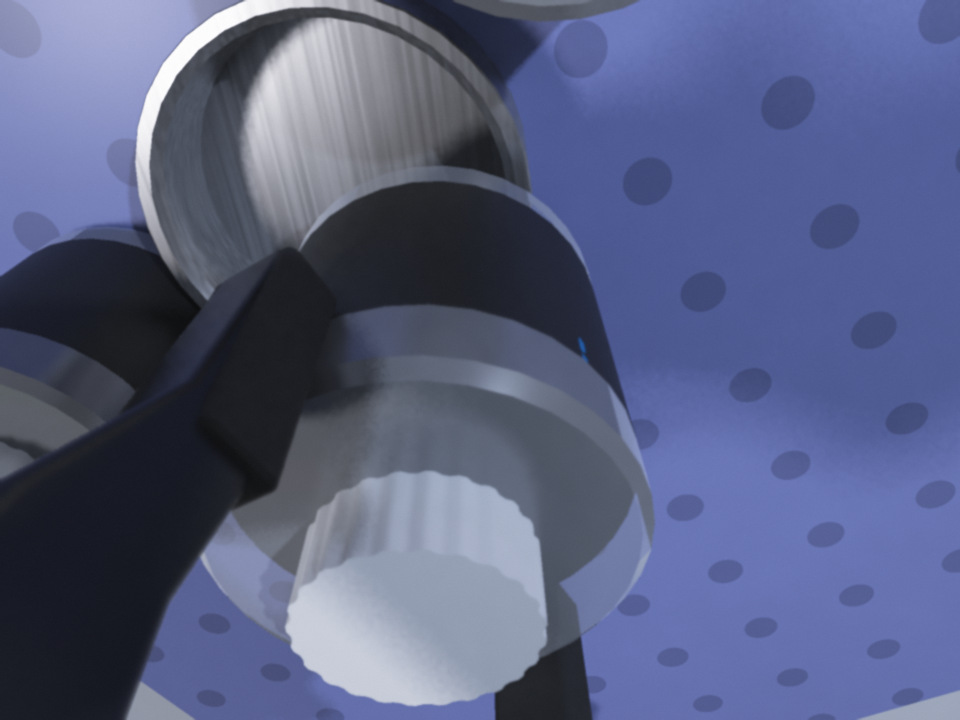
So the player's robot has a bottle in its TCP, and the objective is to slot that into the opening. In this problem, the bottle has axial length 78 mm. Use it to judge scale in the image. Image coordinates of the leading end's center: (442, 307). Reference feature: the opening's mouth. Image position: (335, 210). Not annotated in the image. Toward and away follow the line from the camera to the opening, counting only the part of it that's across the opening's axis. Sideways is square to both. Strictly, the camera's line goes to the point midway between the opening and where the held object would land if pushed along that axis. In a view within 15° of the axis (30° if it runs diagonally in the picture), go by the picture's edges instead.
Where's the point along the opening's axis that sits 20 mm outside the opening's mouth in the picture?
(313, 247)
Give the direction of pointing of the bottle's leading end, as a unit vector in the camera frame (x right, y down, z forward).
[-0.01, -0.57, 0.82]
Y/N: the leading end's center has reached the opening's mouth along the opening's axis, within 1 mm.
No
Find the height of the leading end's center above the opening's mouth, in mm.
7.7 mm
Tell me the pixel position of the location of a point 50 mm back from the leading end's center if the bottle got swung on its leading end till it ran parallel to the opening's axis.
(419, 461)
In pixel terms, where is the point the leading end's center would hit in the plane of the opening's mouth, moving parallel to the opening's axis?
(444, 290)
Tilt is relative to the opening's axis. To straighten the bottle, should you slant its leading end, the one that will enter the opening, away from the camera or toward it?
away
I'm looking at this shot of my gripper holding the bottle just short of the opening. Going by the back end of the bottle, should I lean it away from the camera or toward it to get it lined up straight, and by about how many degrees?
Toward the camera, 2°
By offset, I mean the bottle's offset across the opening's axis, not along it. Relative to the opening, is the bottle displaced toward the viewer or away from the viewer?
Away from the viewer
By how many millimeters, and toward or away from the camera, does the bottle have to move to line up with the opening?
9.5 mm toward the camera.
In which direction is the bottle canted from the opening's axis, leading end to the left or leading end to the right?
Left
